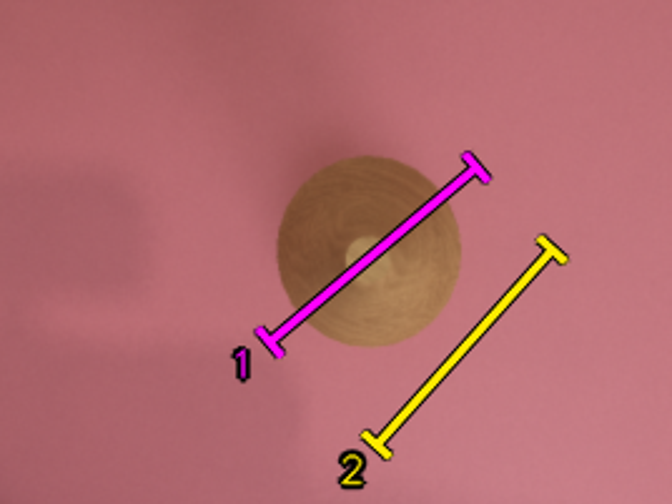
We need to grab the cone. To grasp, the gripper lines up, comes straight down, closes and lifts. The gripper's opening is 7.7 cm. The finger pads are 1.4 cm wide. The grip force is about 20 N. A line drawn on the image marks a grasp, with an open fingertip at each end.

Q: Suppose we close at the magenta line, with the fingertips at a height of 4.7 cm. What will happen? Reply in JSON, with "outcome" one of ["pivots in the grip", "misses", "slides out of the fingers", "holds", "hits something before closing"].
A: {"outcome": "holds"}
